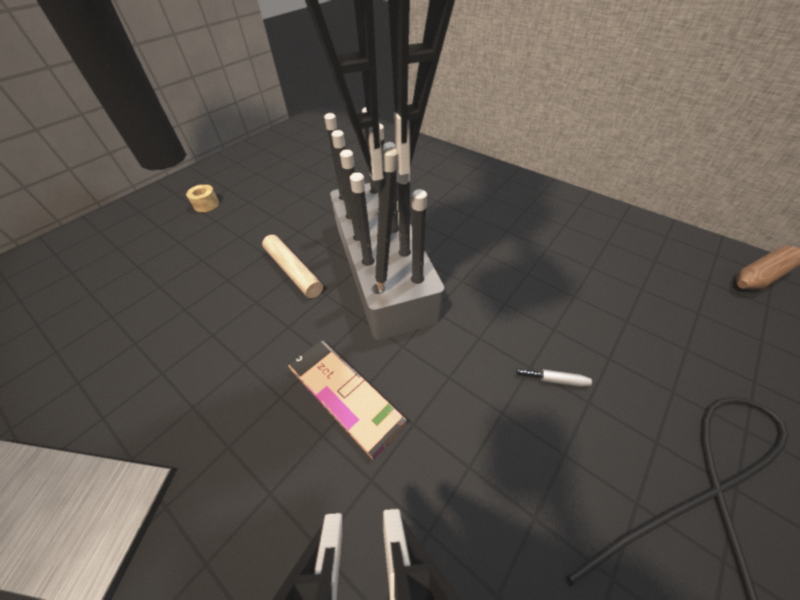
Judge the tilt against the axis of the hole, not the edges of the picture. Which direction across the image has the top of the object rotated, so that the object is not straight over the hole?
Right
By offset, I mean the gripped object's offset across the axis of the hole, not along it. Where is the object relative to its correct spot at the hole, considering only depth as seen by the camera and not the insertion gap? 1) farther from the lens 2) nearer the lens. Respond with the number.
2
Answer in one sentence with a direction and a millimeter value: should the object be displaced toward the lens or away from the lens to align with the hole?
It should be displaced 4 mm away from the lens.
